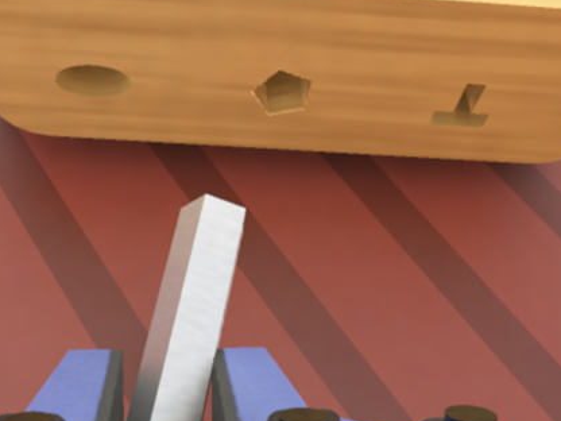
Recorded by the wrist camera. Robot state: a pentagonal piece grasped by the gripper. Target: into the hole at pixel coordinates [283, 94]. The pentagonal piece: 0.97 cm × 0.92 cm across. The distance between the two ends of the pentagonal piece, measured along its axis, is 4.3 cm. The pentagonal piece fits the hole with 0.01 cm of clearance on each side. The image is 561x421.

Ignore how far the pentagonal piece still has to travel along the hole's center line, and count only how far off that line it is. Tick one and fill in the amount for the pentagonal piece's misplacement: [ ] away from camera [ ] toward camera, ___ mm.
Toward camera, 7 mm
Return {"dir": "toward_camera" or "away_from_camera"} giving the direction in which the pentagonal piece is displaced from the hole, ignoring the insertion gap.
{"dir": "toward_camera"}
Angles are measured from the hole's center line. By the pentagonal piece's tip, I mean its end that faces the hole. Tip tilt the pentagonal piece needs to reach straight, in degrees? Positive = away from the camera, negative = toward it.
+4°
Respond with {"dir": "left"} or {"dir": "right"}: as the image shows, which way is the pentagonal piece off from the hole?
{"dir": "left"}
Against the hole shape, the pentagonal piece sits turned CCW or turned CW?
CCW
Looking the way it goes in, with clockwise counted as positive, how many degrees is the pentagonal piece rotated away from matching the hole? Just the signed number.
-5
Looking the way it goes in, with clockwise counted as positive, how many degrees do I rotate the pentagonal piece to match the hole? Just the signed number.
+5
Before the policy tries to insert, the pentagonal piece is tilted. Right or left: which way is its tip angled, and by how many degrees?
Right, 13 degrees
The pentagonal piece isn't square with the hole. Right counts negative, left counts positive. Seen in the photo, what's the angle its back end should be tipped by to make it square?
-13°
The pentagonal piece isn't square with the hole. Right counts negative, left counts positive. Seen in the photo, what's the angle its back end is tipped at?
13°
